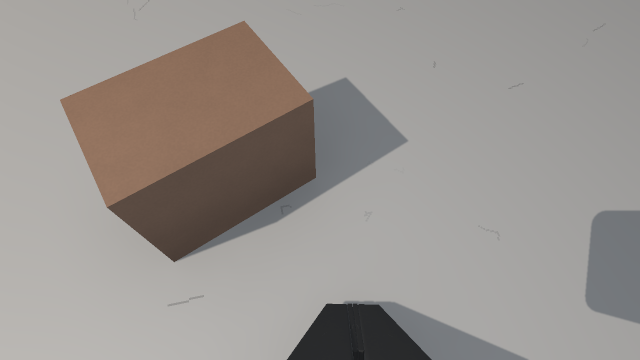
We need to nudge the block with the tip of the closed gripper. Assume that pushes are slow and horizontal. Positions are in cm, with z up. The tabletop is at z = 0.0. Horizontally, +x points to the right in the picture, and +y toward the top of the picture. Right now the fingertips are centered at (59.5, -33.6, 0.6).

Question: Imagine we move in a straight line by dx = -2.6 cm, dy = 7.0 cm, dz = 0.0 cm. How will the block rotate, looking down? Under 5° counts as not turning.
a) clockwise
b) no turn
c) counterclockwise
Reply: c

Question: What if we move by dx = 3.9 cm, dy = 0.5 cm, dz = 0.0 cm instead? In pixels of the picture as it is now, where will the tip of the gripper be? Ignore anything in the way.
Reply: (460, 296)
